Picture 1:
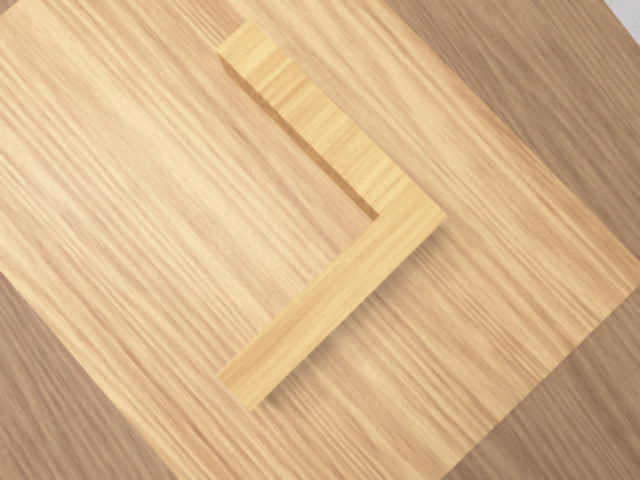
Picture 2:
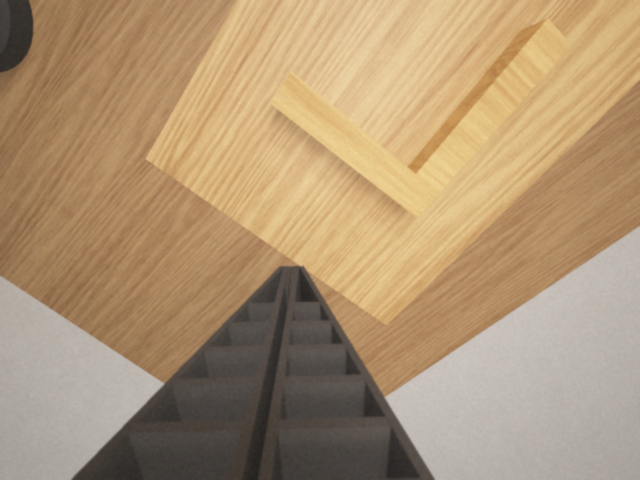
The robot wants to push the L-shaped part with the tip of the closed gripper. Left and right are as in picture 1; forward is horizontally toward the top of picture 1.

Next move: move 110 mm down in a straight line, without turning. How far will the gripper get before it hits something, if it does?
All the way
